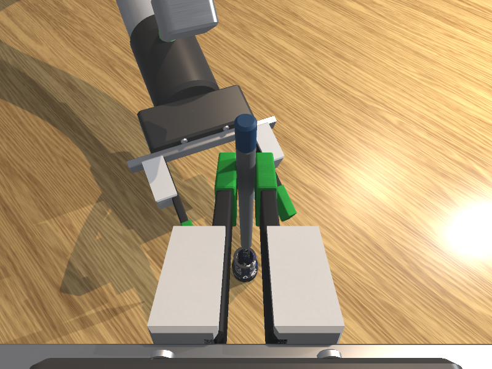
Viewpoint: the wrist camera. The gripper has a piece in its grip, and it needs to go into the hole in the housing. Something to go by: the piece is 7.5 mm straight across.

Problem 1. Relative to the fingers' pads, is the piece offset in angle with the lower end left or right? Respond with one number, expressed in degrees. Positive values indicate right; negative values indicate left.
0
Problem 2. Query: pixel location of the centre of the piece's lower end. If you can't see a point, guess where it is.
(246, 249)
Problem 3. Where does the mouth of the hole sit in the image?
(244, 257)
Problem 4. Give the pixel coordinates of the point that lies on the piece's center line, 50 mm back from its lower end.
(246, 224)
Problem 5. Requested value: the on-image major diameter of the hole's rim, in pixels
17 px
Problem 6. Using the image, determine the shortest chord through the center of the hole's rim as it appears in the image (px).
17 px
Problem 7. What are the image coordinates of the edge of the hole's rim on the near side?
(244, 265)
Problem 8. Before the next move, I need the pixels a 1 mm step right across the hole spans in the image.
1.3
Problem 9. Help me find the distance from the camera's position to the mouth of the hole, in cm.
24.2 cm
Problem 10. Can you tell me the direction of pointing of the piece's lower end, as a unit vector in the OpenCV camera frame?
[0.00, 0.48, 0.88]
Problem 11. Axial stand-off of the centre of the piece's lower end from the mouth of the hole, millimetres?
Unclear from this far: about 0 to 16 mm. A closer look would help.
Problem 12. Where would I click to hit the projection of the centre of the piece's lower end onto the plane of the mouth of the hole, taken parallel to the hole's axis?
(246, 254)
